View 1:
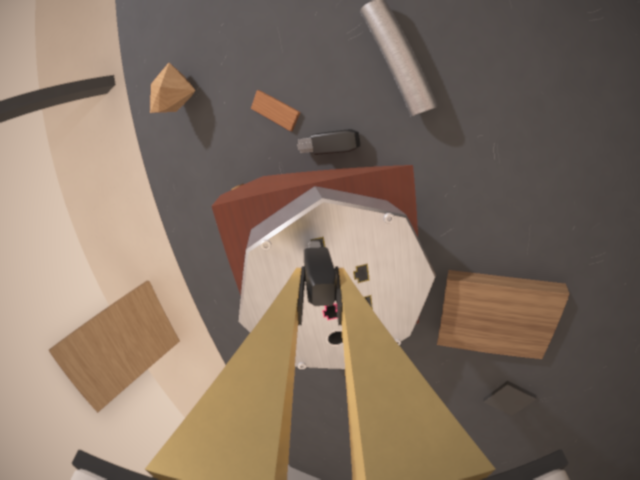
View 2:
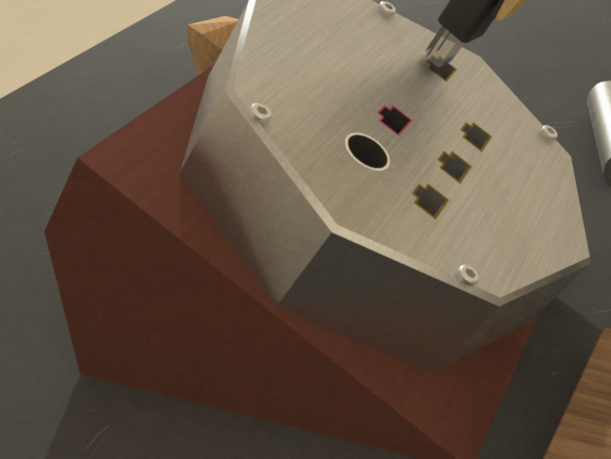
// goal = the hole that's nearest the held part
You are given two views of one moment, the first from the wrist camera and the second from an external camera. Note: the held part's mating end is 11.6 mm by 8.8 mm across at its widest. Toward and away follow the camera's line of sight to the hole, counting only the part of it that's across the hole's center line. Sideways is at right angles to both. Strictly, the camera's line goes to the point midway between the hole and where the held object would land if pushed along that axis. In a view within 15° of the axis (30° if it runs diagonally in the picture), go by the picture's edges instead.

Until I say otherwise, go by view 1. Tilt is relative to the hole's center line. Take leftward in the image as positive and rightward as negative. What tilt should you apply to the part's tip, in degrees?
1.6°
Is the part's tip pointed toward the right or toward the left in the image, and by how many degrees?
Toward the right, 1.6°
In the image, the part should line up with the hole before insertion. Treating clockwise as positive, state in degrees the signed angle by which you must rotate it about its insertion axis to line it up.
-10.1°
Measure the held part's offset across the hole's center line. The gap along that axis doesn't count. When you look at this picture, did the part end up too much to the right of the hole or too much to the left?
left
